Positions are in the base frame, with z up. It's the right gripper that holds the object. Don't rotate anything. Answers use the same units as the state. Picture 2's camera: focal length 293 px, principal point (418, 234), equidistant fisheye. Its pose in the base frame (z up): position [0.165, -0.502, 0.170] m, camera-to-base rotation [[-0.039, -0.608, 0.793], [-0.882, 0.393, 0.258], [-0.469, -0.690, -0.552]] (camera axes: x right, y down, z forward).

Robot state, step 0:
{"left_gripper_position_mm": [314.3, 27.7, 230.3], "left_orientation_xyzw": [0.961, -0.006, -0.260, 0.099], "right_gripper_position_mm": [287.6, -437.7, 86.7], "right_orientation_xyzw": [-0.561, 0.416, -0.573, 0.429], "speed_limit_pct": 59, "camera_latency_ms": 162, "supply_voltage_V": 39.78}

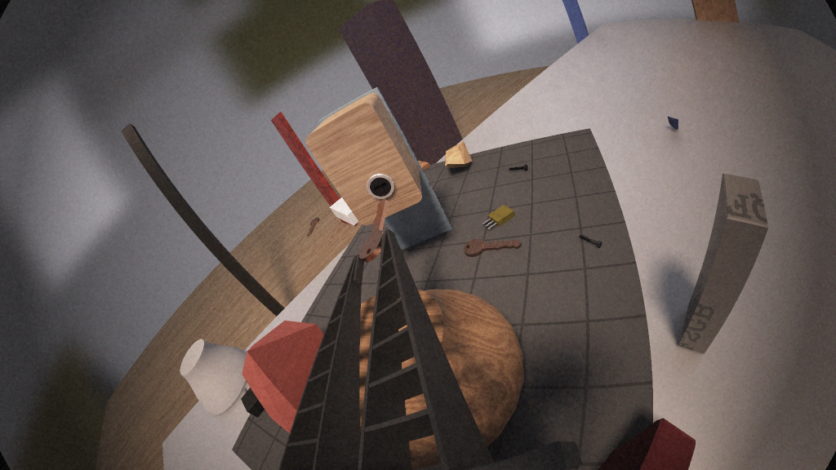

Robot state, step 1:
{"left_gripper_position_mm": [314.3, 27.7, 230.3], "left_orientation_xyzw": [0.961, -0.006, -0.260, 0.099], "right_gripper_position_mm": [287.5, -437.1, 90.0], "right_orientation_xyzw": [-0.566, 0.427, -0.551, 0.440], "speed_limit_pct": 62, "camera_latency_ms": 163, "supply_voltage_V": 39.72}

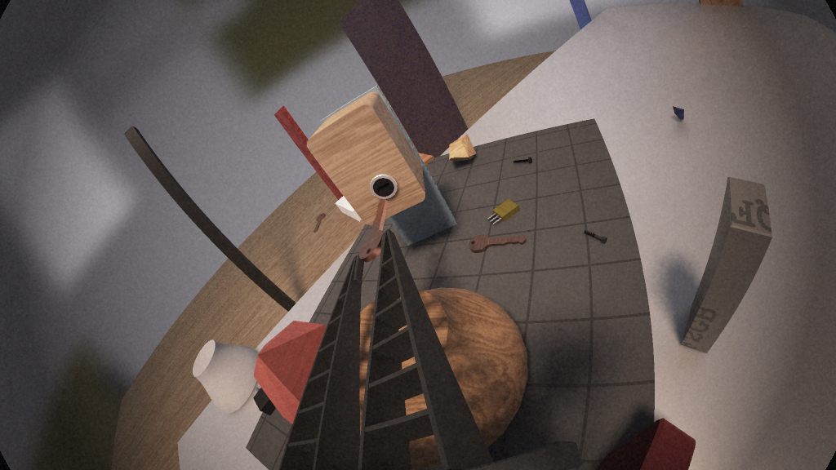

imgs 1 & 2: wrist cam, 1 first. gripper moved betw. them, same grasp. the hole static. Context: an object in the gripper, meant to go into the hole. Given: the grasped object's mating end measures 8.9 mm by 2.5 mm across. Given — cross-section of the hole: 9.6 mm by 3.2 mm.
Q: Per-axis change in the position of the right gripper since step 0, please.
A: [-0.1, 0.6, 3.3]

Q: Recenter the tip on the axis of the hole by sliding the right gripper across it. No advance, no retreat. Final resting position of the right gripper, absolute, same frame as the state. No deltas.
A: [287.5, -437.1, 91.3]

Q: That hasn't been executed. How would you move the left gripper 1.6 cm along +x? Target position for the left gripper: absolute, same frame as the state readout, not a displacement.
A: [330.3, 27.7, 230.3]
